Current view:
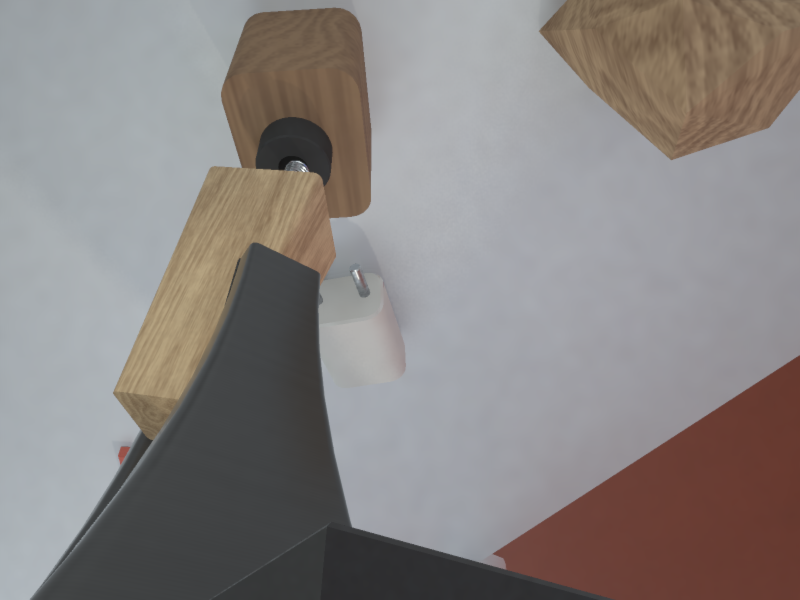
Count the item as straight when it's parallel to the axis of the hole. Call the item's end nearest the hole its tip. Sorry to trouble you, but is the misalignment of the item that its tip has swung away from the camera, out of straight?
No
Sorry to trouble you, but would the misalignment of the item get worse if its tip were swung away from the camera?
No
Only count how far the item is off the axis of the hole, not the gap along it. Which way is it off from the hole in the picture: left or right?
Right
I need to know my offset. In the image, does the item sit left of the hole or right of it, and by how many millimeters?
Right of it, 1.2 mm
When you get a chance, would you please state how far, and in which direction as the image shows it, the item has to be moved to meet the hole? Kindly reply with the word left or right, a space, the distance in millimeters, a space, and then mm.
left 1.2 mm
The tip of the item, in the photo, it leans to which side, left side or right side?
right
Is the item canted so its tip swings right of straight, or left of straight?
Right
